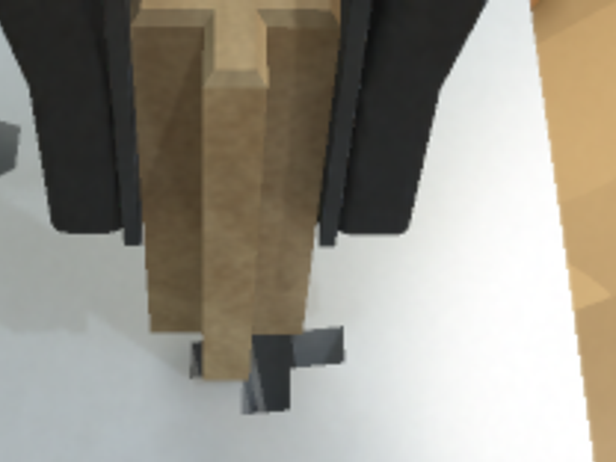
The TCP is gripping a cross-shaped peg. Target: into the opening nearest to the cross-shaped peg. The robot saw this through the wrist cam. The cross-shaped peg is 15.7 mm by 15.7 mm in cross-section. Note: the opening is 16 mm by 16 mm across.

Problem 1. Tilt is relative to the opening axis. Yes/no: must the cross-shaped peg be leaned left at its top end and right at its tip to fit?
yes

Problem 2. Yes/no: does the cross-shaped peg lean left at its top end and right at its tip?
no

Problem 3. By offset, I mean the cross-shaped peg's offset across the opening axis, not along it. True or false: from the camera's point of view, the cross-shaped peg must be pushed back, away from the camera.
False

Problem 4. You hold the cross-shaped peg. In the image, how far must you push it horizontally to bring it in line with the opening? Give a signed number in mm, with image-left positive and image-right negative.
-3.4 mm

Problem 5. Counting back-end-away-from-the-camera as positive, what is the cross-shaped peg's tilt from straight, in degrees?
-12 degrees

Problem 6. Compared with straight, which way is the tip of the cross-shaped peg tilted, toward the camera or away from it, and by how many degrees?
Away from the camera, 12°
